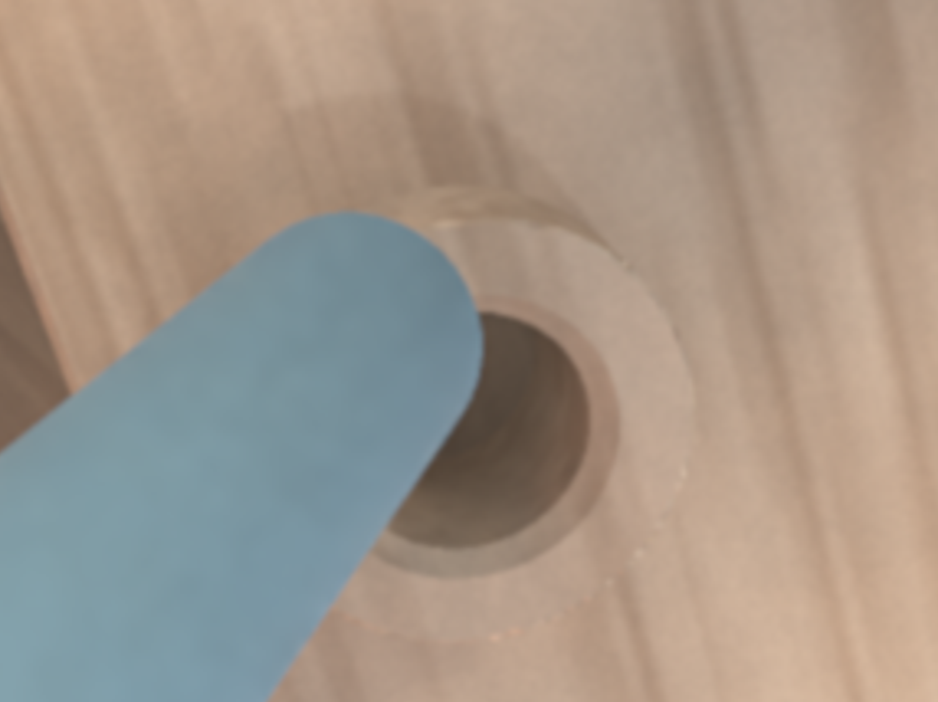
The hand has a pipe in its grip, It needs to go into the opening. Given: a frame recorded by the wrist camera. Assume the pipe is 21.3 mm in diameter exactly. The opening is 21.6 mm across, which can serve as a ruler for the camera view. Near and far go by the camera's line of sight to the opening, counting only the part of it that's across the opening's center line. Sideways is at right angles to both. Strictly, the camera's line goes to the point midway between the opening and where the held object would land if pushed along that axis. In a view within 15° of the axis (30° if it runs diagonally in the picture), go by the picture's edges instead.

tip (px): (349,343)
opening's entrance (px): (468,441)
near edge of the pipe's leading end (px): (295,222)
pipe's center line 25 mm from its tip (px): (265,434)
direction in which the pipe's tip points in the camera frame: [0.38, -0.37, 0.85]
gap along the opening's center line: 5.0 mm
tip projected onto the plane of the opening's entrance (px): (340,325)
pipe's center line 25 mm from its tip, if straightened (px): (398,448)
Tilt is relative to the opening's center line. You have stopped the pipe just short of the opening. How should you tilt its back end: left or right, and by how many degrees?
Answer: Right, 18°
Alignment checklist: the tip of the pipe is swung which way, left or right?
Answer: right
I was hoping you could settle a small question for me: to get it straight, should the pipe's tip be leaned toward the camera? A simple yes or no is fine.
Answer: Yes
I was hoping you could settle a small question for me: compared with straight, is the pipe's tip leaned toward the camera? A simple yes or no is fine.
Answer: No
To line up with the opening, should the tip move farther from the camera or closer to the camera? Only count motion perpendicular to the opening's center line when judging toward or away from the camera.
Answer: farther
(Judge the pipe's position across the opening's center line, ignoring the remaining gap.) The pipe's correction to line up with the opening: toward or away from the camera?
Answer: Away
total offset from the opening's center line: 15.3 mm
